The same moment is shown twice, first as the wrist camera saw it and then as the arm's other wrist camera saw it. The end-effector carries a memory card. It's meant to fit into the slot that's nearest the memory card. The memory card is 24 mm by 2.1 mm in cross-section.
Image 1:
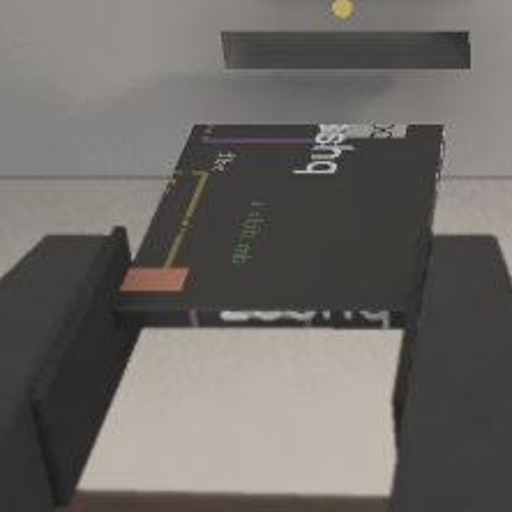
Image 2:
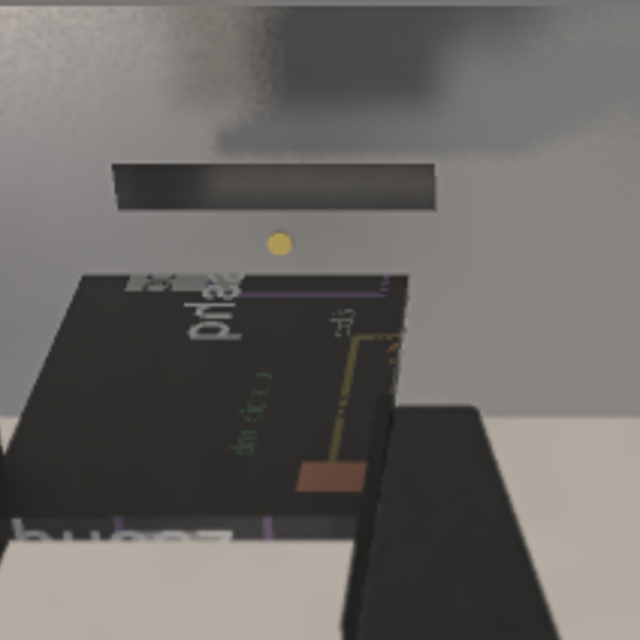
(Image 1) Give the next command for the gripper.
It's lined up and straight, so slide it straight in.
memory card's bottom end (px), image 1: (320, 133)
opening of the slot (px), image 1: (346, 50)
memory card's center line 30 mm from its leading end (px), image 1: (268, 305)
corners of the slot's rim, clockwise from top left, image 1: (220, 31), (469, 31), (470, 68), (225, 68)
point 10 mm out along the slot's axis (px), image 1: (334, 92)
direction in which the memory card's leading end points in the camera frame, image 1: [0.00, -0.56, 0.83]
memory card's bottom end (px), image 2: (247, 285)
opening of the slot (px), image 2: (275, 187)
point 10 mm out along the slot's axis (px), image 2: (258, 242)
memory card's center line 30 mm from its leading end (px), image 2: (181, 511)
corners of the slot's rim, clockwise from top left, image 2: (111, 163), (434, 163), (437, 211), (117, 211)
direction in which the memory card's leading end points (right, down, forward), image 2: [0.00, -0.55, 0.84]
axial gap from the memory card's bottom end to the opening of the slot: 18 mm
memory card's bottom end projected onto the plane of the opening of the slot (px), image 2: (278, 182)
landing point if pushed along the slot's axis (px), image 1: (344, 54)
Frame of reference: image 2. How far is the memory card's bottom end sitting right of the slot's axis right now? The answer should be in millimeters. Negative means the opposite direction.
0
